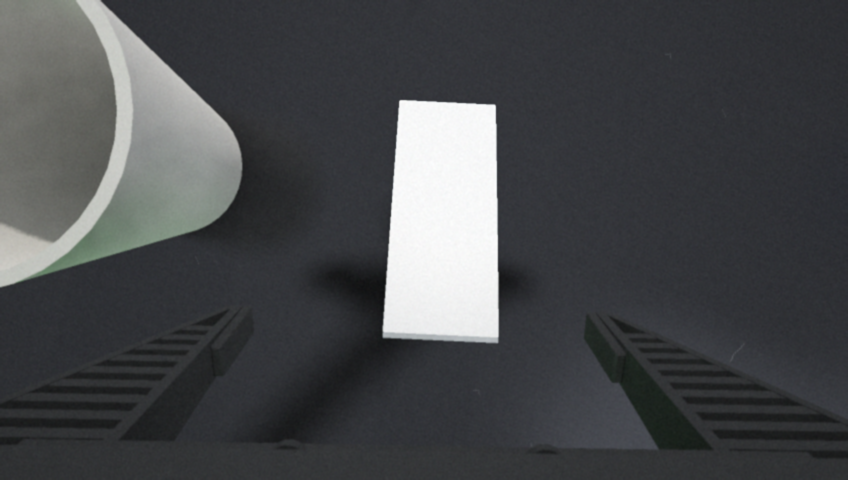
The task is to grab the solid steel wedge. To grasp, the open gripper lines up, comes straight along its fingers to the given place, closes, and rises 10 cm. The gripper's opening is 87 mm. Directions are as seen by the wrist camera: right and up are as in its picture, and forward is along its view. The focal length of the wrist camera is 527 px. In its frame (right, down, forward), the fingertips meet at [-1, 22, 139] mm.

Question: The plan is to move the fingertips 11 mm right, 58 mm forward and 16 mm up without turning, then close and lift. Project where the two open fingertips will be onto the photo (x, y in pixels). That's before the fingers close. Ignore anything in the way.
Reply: [333, 251] and [567, 256]

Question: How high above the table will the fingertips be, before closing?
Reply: 32 mm

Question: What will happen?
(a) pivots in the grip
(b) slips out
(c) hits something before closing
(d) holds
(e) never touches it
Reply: d

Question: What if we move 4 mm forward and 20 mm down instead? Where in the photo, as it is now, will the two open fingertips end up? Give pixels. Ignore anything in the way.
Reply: [258, 392] and [580, 398]

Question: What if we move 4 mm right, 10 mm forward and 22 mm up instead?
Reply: [280, 234] and [588, 240]

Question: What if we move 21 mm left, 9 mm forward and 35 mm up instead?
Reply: [189, 188] and [499, 194]
